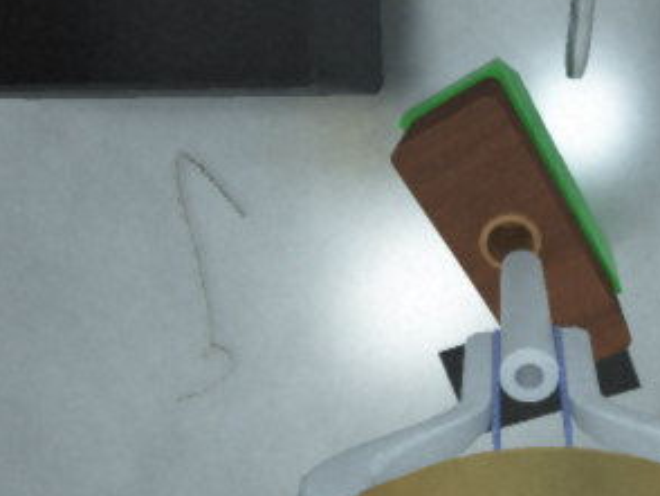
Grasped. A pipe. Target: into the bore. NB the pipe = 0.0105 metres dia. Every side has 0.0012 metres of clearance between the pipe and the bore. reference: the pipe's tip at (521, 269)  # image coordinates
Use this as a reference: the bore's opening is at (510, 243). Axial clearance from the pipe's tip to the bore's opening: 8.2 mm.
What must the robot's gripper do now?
Swing the pipe's tail end 6.7 degrees away from the camera, pivoting on its tip. Move the pipe 2.7 mm left and 3.8 mm towards the camera. Then push it straight in.
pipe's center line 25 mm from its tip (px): (524, 308)
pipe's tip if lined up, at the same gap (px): (510, 256)
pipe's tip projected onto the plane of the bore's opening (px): (520, 255)
